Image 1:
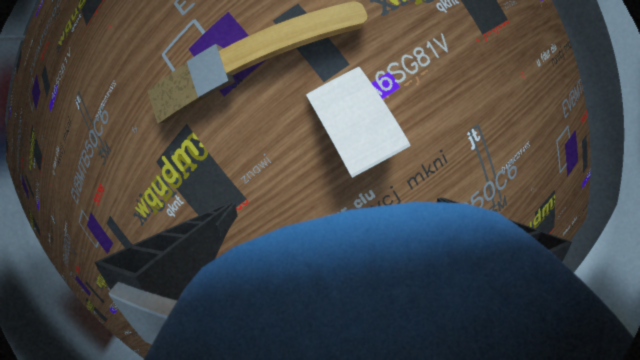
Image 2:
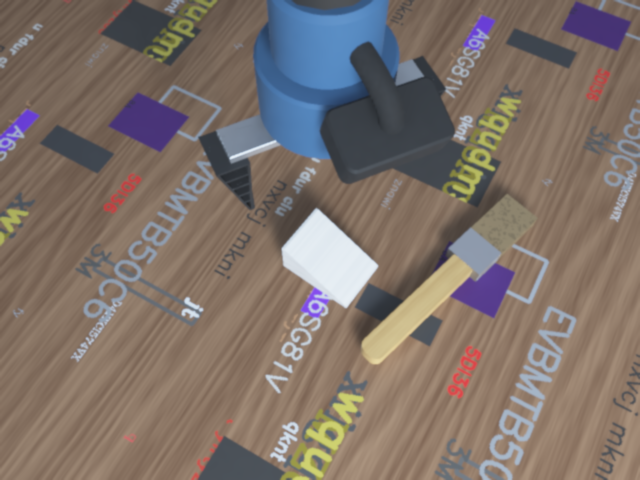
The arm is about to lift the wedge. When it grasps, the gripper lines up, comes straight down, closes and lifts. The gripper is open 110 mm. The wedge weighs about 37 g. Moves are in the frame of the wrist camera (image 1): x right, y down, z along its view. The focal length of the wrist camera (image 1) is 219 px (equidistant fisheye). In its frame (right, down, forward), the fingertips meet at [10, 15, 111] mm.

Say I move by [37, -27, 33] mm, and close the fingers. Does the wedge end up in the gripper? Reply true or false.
false

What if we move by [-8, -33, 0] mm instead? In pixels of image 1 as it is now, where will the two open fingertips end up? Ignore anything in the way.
[224, 148] and [424, 145]

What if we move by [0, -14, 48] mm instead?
[260, 182] and [405, 179]

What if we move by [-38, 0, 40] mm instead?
[211, 200] and [359, 199]

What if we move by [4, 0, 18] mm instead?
[252, 205] and [427, 201]

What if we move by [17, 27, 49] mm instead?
[283, 236] and [422, 230]

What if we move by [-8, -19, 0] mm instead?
[222, 173] and [423, 169]

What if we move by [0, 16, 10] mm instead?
[244, 234] and [426, 229]

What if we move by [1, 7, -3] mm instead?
[237, 223] and [439, 217]
